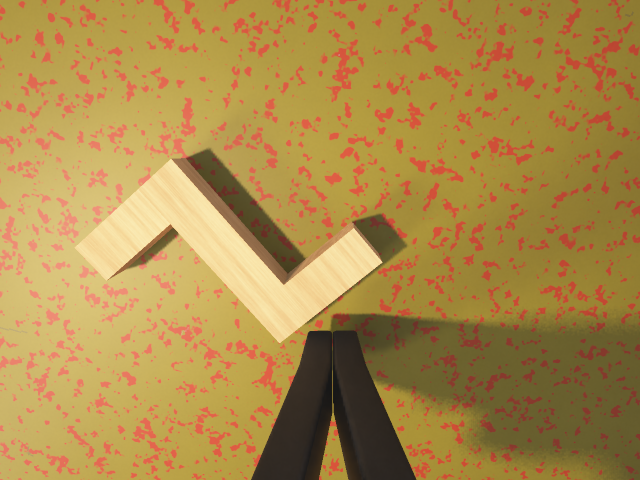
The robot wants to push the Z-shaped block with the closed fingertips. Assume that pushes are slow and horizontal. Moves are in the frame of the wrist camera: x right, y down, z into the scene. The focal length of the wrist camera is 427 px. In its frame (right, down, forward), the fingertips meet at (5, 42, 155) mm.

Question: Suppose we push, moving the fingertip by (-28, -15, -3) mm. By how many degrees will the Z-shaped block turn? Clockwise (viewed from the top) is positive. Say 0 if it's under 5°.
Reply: 12

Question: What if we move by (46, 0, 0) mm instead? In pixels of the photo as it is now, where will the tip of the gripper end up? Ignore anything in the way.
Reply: (459, 356)

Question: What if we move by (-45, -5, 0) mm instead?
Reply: (207, 341)
